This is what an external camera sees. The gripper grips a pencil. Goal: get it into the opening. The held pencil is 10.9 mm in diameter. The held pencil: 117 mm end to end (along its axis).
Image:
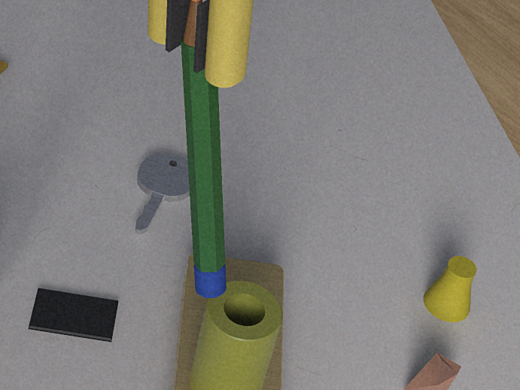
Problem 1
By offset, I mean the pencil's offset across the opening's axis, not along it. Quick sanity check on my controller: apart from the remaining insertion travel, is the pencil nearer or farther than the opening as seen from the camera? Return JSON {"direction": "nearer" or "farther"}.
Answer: {"direction": "farther"}

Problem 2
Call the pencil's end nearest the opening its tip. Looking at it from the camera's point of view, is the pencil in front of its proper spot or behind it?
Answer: behind

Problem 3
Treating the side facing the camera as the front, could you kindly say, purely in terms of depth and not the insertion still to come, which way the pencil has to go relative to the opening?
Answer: Toward the front

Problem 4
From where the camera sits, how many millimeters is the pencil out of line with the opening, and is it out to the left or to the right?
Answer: 13.0 mm, to the left

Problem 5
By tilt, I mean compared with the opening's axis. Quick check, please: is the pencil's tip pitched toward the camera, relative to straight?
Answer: Yes

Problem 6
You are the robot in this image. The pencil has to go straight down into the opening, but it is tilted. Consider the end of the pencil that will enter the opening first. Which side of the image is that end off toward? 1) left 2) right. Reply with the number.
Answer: 2

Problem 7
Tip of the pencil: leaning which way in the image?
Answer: Right

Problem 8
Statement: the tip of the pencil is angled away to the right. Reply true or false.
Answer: true
